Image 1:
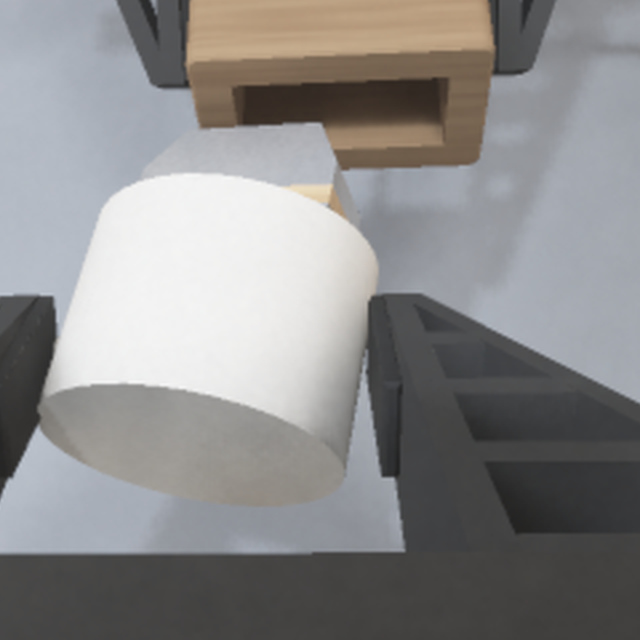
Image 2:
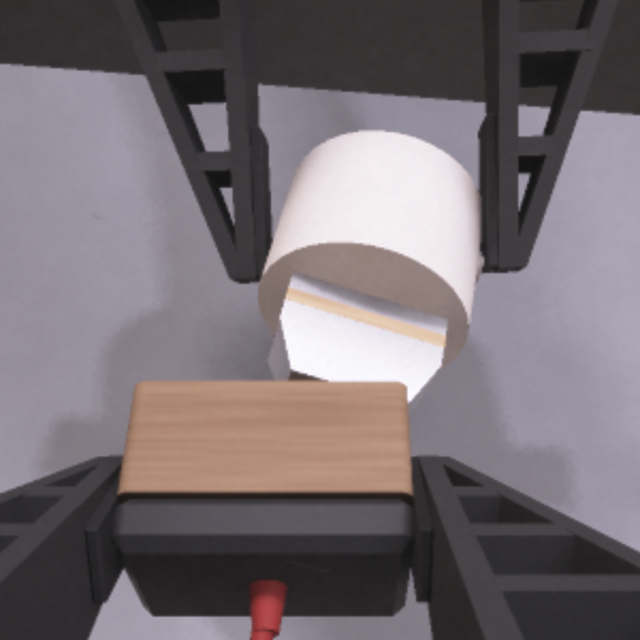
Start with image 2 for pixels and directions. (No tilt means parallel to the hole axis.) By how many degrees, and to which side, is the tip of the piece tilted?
10.4° to the left

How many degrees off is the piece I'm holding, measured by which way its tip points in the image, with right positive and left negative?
-10.4°

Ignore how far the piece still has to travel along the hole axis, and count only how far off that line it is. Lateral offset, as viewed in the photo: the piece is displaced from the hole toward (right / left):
Right
